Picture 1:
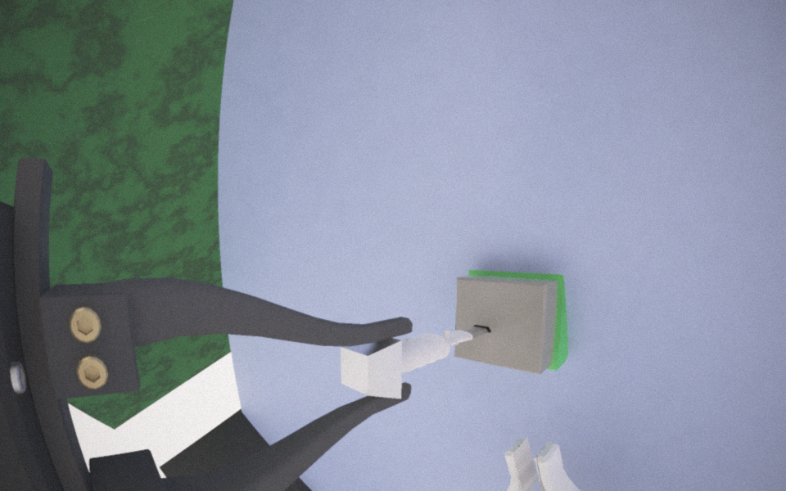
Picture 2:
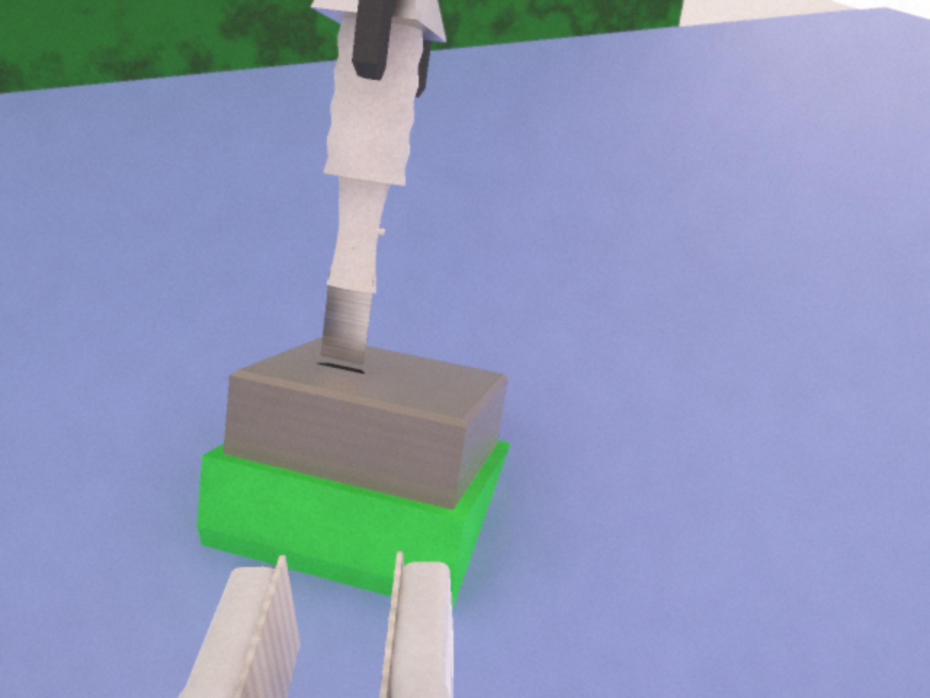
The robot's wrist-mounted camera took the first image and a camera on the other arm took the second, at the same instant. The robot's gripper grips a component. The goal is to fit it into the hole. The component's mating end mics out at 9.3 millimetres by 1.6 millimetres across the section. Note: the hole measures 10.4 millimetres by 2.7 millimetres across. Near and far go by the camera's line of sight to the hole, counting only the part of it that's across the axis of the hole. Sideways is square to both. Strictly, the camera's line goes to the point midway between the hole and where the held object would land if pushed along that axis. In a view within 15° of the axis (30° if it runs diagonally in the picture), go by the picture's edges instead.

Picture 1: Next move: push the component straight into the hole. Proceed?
Yes. It's lined up and straight, so push it straight in.
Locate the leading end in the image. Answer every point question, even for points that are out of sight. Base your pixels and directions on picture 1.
(479, 329)
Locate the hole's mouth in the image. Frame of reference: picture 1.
(481, 328)
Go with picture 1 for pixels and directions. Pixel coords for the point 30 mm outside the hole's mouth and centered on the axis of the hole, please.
(443, 342)
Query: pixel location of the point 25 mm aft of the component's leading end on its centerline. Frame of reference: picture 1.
(448, 340)
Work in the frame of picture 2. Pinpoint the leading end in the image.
(343, 359)
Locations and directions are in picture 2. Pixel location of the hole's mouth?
(342, 367)
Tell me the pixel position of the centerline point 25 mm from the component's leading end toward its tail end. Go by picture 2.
(357, 234)
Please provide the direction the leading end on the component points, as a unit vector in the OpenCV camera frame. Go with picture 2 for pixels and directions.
[-0.15, 0.96, 0.22]
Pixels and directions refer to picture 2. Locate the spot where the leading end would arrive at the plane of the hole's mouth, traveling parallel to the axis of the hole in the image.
(342, 367)
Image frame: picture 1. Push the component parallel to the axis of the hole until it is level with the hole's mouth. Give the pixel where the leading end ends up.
(481, 328)
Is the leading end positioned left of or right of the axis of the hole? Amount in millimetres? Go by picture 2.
0.0 mm
